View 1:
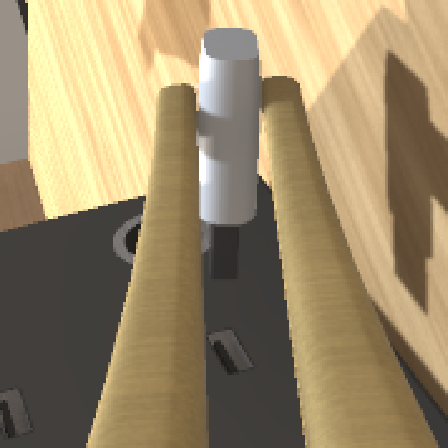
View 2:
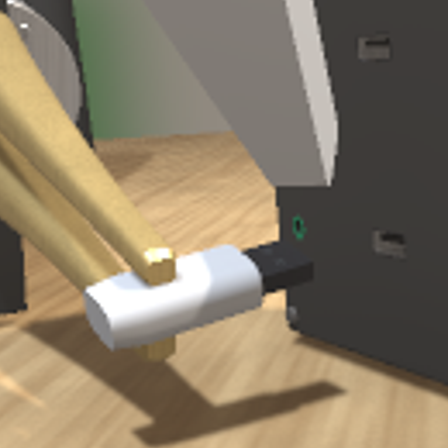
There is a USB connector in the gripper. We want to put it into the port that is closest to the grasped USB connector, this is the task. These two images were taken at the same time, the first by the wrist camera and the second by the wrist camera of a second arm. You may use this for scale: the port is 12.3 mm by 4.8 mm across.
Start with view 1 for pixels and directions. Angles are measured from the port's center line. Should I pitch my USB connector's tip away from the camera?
Yes.
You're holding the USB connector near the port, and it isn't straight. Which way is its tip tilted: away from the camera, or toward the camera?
toward
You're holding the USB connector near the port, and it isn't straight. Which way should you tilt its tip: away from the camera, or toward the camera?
away
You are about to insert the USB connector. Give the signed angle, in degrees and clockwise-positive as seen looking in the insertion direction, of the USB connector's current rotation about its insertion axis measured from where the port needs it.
+18°
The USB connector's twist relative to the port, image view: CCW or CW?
CW
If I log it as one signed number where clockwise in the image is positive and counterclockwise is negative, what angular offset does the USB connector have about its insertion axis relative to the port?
18°
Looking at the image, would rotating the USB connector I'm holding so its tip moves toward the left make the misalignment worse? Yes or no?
Yes
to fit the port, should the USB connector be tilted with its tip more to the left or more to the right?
right
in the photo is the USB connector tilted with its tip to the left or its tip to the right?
left
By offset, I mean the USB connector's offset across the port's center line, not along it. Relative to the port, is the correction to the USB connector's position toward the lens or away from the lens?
Away from the lens
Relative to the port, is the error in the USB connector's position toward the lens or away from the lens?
Toward the lens
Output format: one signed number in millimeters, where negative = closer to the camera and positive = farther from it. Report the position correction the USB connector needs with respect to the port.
1
